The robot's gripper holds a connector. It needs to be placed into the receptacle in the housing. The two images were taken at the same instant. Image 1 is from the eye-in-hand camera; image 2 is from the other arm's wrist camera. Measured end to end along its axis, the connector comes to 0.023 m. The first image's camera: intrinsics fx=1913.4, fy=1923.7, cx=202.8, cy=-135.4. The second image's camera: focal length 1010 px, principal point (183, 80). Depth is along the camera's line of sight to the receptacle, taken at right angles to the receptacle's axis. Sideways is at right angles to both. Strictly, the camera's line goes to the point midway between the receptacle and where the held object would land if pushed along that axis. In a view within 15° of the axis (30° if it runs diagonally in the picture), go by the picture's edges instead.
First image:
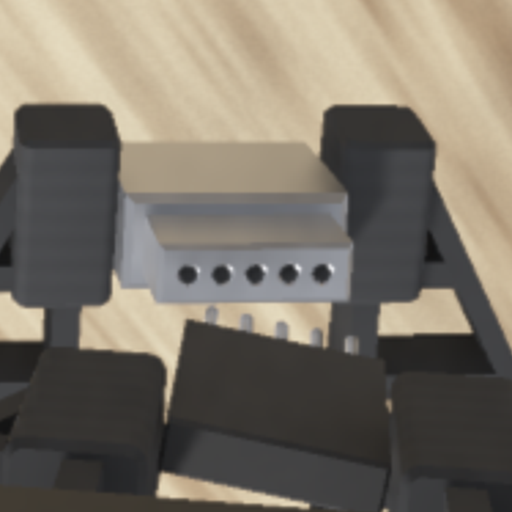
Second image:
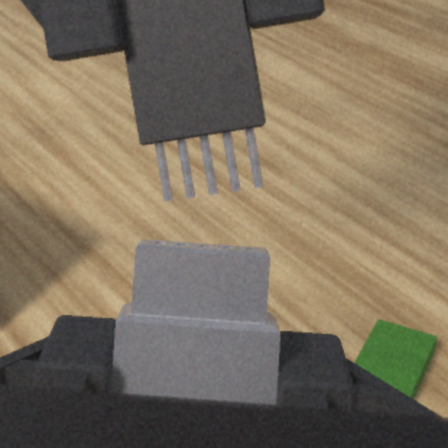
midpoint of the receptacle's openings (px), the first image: (256, 274)
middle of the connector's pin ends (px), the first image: (281, 327)
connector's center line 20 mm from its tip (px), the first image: (275, 445)
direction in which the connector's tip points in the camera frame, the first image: [0.06, -0.12, 0.99]
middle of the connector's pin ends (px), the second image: (213, 194)
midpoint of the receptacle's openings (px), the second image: (203, 246)
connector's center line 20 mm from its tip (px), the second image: (183, 14)
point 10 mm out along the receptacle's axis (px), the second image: (209, 156)
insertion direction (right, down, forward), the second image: [-0.07, 1.00, -0.01]
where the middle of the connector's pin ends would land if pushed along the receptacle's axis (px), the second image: (209, 249)
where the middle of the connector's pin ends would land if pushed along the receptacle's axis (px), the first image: (264, 298)
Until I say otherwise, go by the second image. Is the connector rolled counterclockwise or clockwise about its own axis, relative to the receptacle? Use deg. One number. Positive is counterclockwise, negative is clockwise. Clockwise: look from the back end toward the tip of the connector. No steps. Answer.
-8
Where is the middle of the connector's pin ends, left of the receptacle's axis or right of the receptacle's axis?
right
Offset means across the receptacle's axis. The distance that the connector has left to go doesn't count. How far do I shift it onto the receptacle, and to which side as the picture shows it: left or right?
0.8 mm to the left
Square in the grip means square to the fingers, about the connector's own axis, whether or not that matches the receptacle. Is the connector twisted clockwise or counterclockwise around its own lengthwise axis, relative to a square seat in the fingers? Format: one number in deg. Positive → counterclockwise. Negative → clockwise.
-8
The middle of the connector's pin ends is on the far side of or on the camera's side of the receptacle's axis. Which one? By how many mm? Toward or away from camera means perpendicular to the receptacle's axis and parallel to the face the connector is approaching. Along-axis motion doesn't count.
camera's side, 1.8 mm
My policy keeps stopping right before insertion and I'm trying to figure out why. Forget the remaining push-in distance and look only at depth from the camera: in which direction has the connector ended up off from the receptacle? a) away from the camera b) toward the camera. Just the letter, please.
b
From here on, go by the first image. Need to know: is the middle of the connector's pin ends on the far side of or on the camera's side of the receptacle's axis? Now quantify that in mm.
far side, 1.9 mm
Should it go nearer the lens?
Yes
